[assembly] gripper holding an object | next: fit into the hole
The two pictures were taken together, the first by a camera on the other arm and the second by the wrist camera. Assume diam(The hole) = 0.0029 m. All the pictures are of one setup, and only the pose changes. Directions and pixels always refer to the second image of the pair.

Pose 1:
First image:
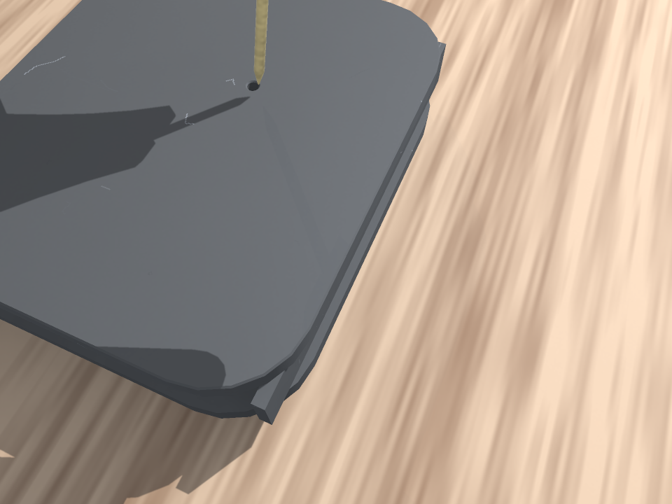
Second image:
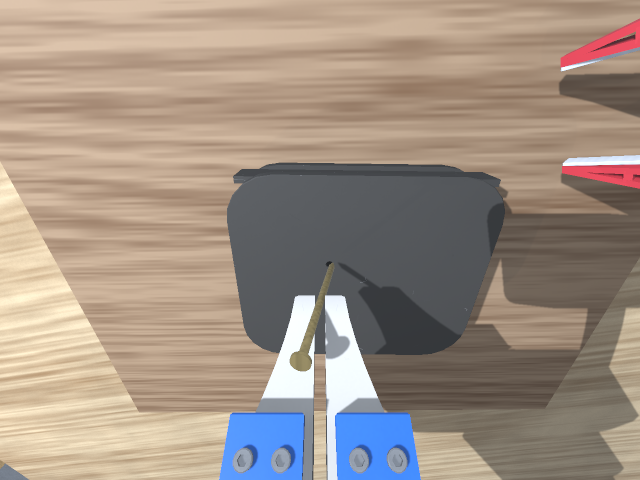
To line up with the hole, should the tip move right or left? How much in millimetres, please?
Left, 1.6 mm

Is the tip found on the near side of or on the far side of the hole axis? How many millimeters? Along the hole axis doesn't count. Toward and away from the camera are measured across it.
Near side, 2.5 mm

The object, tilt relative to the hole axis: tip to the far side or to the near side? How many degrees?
Far side, 6°

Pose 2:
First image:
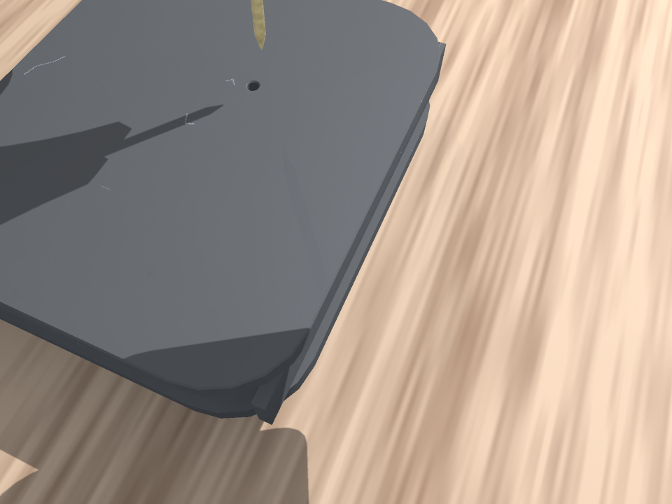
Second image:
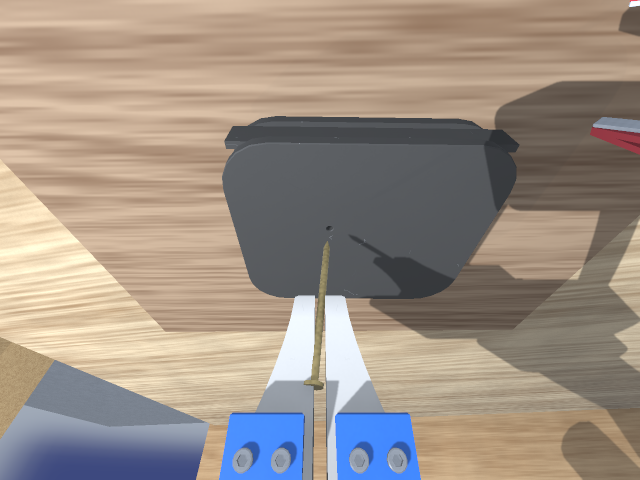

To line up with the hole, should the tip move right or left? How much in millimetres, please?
Right, 1.2 mm

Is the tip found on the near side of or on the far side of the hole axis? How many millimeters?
Near side, 3.3 mm

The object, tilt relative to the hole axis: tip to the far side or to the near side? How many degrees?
0°

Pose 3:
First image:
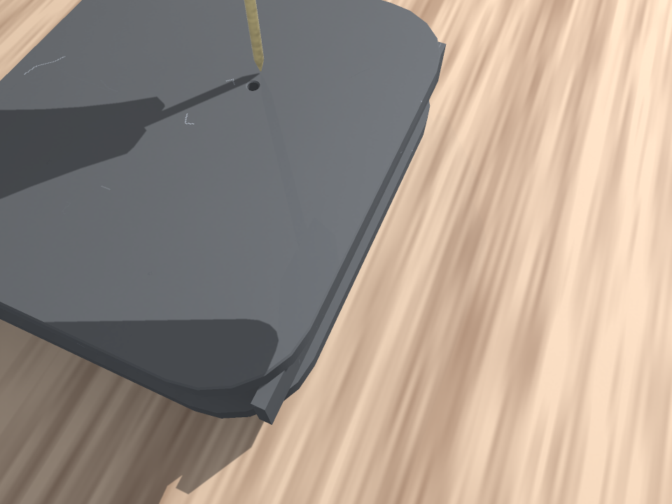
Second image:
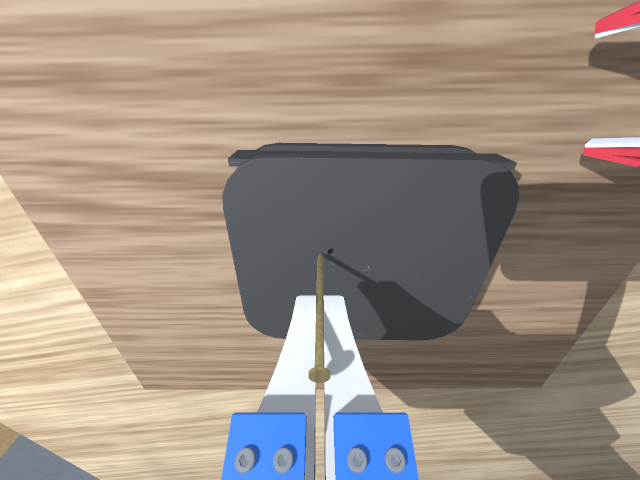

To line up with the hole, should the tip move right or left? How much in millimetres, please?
Right, 4.7 mm

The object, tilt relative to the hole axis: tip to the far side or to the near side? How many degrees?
0°

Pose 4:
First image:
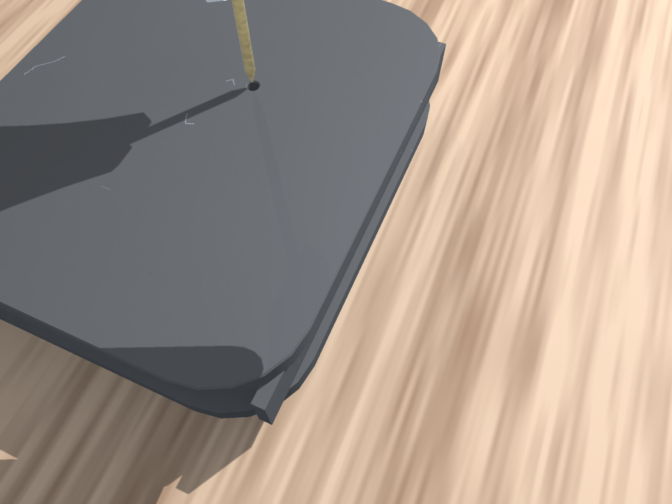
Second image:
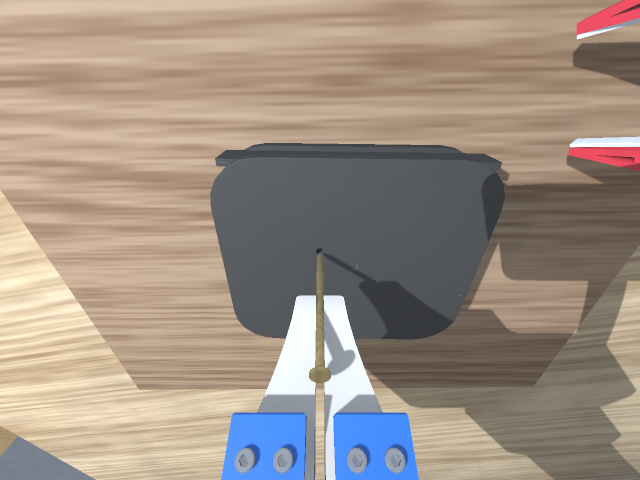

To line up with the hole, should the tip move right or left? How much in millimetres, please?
0.0 mm

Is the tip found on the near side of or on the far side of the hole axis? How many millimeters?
0.0 mm

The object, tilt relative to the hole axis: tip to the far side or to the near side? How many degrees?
0°

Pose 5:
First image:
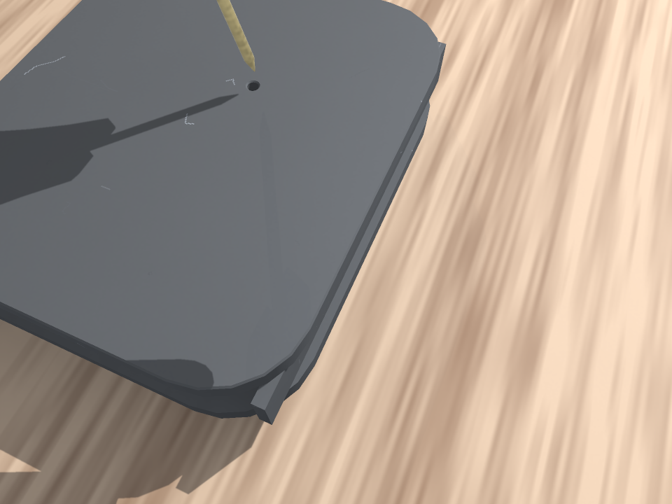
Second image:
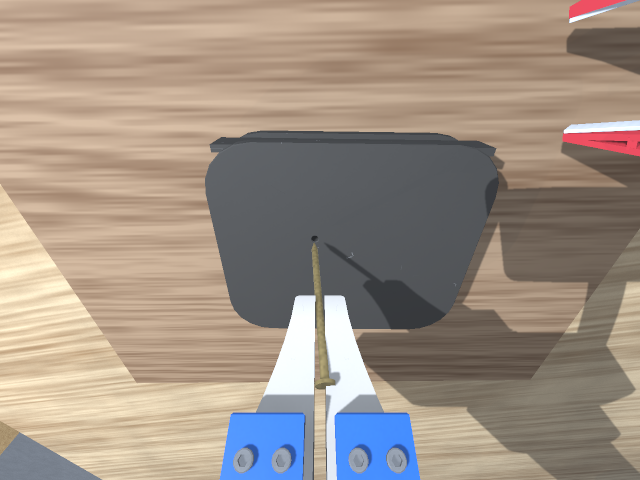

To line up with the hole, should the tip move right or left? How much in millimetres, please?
Right, 0.3 mm

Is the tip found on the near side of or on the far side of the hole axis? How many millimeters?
Near side, 1.0 mm

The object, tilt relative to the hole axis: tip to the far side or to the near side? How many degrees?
Near side, 12°
